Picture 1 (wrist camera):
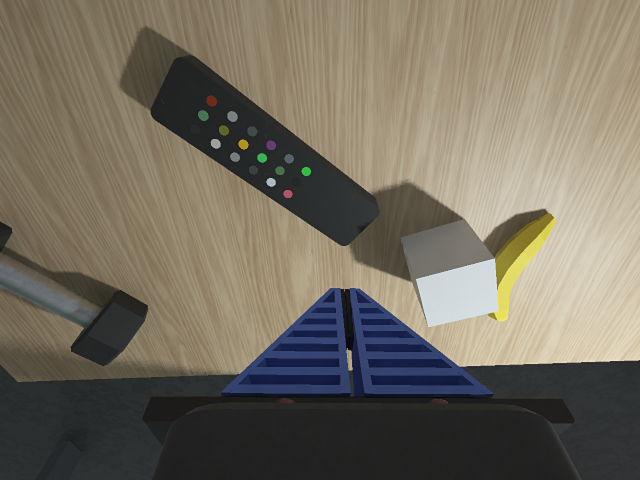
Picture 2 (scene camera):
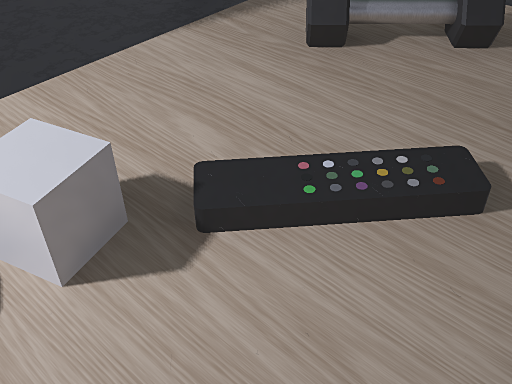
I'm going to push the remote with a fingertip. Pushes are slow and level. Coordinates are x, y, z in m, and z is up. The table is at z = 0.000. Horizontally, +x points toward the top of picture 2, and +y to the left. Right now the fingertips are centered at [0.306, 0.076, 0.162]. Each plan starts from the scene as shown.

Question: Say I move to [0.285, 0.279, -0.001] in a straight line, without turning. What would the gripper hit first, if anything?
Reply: The cube

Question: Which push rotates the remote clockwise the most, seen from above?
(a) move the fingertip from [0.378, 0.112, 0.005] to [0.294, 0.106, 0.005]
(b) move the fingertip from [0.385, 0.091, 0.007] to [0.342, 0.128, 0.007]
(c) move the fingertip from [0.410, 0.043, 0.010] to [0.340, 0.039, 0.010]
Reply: (c)

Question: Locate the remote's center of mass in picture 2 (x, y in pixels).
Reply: [337, 187]

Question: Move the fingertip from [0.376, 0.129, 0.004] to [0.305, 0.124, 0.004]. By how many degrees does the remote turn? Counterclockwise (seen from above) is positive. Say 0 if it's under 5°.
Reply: 27

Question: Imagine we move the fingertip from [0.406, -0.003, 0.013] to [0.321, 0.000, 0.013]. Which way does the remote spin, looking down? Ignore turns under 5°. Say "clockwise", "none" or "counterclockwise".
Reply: clockwise

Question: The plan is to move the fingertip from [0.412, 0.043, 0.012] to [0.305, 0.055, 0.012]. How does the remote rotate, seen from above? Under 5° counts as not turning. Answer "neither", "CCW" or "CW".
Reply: CCW

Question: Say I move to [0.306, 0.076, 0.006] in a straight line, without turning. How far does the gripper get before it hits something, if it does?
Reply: About 0.144 m
